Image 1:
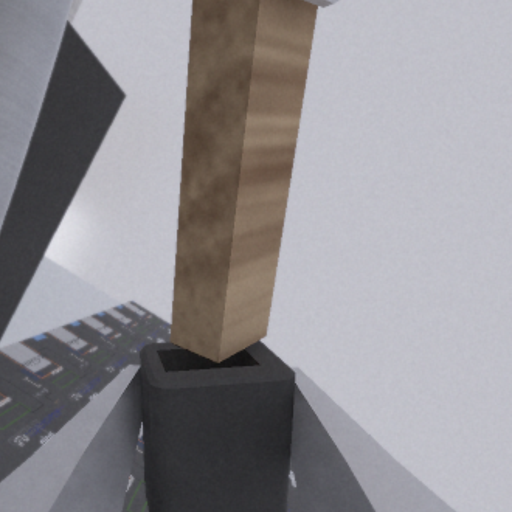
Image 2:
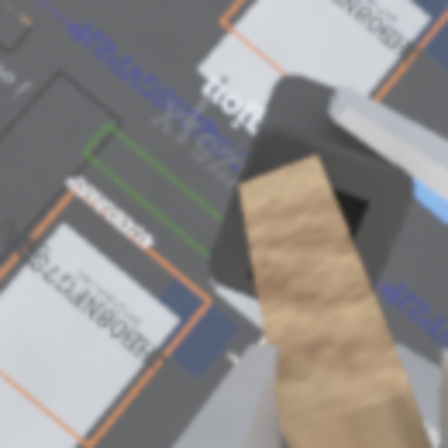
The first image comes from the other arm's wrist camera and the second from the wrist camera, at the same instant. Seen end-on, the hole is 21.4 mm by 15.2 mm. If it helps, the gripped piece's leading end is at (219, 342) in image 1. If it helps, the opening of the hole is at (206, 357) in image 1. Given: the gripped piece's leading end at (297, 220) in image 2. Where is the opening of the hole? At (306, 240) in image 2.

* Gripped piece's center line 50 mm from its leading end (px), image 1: (244, 112)
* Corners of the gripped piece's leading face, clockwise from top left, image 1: (175, 345), (220, 324), (260, 339), (217, 363)
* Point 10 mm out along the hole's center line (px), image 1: (206, 315)
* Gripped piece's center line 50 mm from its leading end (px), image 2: (337, 352)
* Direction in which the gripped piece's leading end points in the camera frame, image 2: [-0.05, -0.36, 0.93]
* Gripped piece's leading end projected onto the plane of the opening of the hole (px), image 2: (298, 215)
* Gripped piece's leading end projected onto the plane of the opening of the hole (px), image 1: (218, 352)
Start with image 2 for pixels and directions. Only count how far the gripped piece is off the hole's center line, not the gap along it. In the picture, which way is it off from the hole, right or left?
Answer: left
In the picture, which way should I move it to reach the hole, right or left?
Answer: right
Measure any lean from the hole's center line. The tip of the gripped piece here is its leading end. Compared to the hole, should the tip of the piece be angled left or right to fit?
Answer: Right.
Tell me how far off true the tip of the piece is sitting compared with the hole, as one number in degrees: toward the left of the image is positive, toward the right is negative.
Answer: 9°
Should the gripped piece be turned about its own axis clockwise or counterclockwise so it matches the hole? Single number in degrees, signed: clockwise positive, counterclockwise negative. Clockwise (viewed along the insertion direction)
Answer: 41
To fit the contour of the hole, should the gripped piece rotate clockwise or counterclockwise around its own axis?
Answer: Clockwise
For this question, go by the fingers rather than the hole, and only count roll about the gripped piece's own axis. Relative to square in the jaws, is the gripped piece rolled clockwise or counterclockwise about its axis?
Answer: Counterclockwise
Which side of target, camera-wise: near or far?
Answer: Near.
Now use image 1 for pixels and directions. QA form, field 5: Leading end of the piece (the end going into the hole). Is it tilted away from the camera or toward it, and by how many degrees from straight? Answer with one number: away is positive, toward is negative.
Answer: 8°
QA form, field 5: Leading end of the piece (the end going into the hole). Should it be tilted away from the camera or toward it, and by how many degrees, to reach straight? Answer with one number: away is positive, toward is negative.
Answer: -8°
